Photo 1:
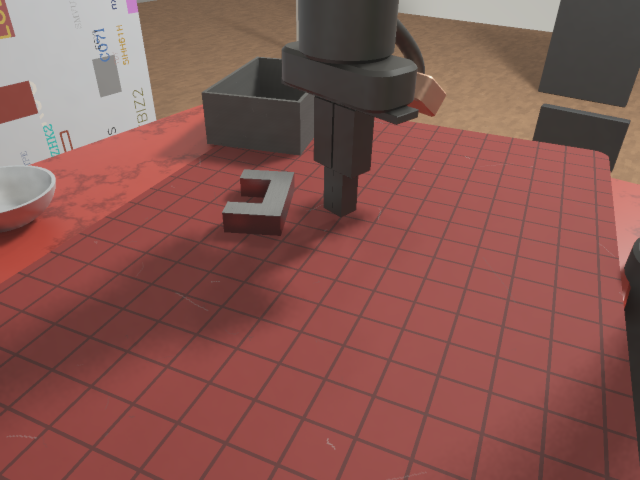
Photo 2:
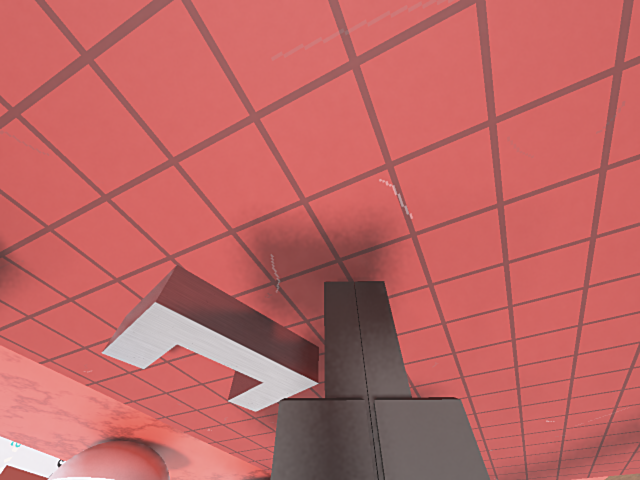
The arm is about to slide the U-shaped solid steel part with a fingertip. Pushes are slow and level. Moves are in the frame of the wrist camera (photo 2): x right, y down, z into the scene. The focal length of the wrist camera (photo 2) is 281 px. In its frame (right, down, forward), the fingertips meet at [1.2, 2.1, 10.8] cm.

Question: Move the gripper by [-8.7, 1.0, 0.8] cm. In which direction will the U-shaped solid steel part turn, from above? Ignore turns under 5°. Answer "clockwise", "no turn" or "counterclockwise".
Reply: counterclockwise

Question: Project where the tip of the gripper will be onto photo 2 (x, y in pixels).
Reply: [139, 315]

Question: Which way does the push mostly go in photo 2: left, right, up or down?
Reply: left

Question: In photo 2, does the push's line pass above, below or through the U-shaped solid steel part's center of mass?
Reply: Above it

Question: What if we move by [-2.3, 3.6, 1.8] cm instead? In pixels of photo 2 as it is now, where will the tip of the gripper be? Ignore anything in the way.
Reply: [297, 366]

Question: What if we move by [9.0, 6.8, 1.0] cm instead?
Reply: [563, 451]

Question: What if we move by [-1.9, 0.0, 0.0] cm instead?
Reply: [303, 295]

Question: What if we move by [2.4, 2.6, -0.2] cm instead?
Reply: [415, 365]

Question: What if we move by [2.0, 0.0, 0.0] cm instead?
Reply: [404, 295]
